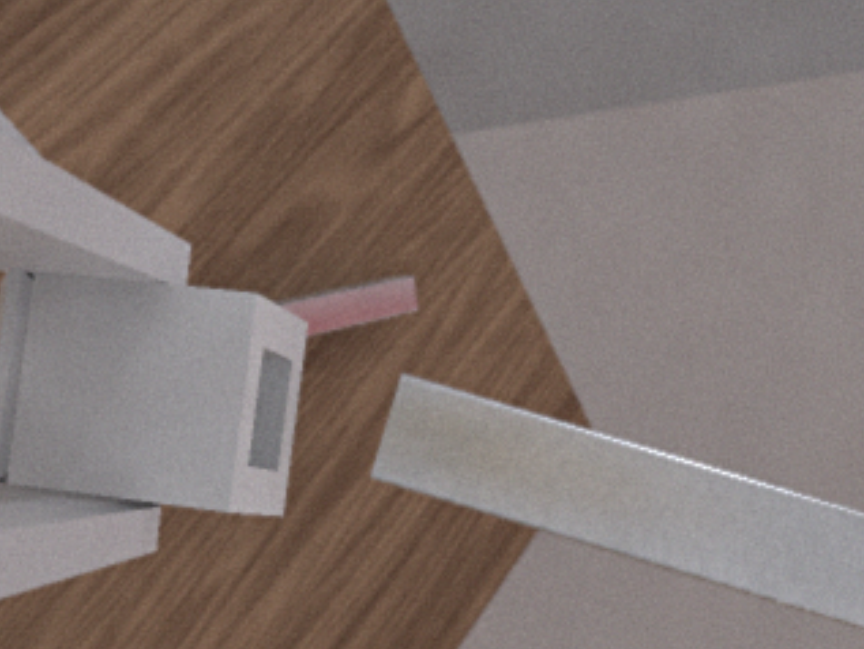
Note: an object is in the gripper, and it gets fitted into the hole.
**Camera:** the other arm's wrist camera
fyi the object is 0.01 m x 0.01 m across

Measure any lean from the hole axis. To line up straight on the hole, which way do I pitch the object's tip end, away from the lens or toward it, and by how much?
Away from the lens, 7°
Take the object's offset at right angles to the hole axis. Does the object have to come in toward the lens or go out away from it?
in
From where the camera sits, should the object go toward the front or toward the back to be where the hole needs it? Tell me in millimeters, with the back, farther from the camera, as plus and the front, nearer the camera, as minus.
-2 mm
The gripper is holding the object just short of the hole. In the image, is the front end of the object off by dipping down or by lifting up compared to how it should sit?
up
